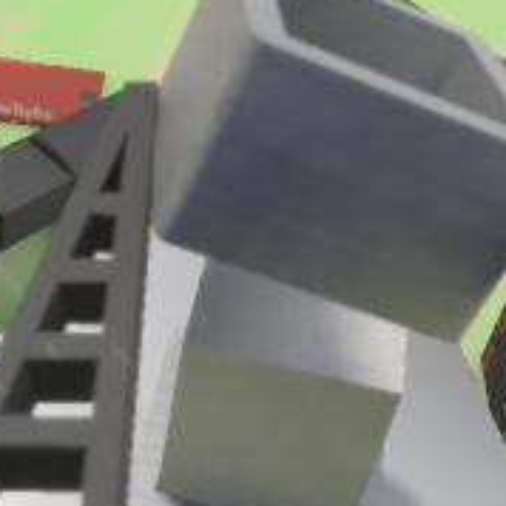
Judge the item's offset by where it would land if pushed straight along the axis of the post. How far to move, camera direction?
4.9 mm away from the camera.
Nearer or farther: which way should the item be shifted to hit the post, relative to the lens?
Farther
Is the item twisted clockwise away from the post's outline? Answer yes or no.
No
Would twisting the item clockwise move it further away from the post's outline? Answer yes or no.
No
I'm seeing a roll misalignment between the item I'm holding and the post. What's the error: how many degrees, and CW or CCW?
9.8° CCW
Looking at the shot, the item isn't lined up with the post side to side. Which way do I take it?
Right
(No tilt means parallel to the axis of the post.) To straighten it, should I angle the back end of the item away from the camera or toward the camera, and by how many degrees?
Toward the camera, 17.4 degrees
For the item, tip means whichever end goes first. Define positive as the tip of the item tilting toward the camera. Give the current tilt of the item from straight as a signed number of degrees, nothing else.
17.4
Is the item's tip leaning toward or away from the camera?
It's leaning toward the camera.
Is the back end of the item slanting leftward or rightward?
It slants rightward.
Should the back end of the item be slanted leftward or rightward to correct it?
It should be slanted leftward.
